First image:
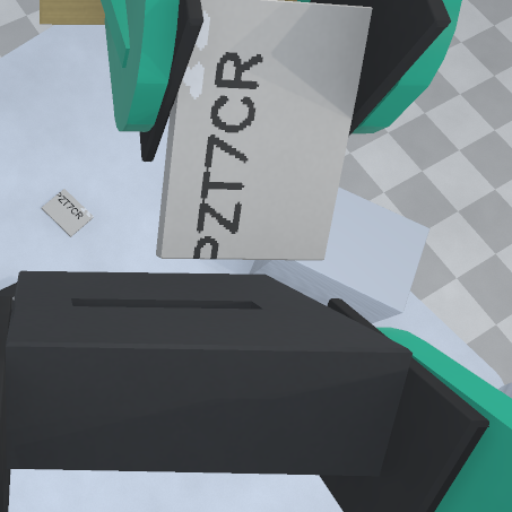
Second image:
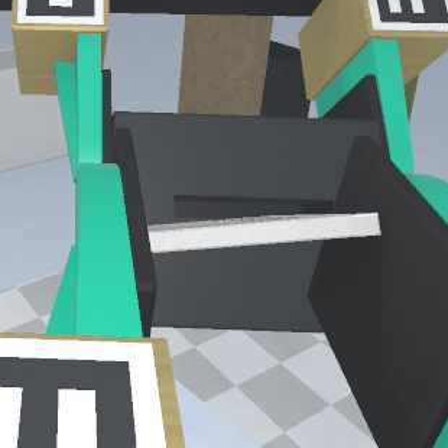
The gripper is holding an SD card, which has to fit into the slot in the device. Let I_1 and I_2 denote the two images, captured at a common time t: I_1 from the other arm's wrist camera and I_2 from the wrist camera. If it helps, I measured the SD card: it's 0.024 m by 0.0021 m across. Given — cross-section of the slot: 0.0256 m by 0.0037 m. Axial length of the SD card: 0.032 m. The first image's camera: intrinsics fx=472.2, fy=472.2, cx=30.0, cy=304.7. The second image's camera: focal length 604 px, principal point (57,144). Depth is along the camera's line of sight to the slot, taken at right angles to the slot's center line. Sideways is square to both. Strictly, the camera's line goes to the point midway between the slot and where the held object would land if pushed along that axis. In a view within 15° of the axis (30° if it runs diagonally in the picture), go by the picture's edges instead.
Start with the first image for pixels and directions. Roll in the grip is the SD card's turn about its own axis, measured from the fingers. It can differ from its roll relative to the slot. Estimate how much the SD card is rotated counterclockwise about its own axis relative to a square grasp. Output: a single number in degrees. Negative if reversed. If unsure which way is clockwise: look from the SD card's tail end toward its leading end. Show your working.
Across its leading end, its midline runs from (158,257) to (318,259)
Square in the fingers, that would run from (155,255) to (325,261)
So it's rolled about 7° counterclockwise
Answer: +7
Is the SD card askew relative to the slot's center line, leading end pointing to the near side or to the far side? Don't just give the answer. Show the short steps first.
Leading end at (240,258)
30 mm back along its center line: (275,21)
If it were straight, that would be at (274,18)
The difference has a component of 2.8 px to the far side
At about 2.29 px/mm, that's 2.8 / 2.29 = 1.2 mm
Its tail end leans asin(1.2 / 30) = 2° that way, so its leading end points to the near side
Answer: near side
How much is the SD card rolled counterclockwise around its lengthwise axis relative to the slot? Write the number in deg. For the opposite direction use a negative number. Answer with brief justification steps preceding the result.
Across its leading end, its midline runs from (158,257) to (318,259)
Matched to the slot, that would run from (155,255) to (325,261)
So it's rolled about 7° counterclockwise
Answer: +7
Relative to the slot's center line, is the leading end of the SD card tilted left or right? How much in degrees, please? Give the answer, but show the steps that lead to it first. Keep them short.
Leading end at (240,258)
30 mm back along its center line: (275,21)
If it were straight, that would be at (274,18)
The difference has a component of 1.6 px right
At about 8.97 px/mm, that's 1.6 / 8.97 = 0.2 mm
Its tail end leans asin(0.2 / 30) = 0° that way
Answer: 0 deg
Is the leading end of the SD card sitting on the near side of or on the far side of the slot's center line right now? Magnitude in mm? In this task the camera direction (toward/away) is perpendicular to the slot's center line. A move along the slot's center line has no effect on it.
far side, 7.2 mm
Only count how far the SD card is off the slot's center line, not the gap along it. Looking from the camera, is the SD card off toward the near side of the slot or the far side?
Far side
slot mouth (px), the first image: (164,303)
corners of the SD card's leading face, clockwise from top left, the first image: (155,256), (314,258), (323,260), (160,258)
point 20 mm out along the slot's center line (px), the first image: (179,151)
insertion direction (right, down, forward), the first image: [-0.01, 0.95, 0.30]
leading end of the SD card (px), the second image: (192,229)
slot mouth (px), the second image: (254,208)
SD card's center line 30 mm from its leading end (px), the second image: (250,233)
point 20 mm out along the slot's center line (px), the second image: (303,200)
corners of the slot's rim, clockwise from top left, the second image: (174,194), (333,200), (334,223), (174,217)
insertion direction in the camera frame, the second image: [0.01, 0.16, 0.99]
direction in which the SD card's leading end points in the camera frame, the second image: [0.03, 0.12, 0.99]
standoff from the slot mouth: 5.7 mm
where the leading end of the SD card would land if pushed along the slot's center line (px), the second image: (184,229)
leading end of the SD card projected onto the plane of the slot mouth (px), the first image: (234,297)
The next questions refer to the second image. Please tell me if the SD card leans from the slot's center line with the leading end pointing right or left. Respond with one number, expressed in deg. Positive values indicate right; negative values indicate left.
+1
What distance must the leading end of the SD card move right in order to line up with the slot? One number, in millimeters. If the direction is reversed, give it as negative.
+11.2
